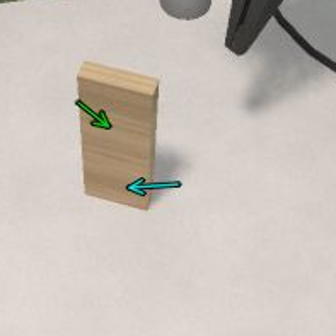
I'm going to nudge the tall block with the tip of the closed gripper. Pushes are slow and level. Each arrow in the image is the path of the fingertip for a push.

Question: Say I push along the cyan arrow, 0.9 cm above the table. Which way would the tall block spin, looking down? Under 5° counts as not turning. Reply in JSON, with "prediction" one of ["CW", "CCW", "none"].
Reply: {"prediction": "CW"}
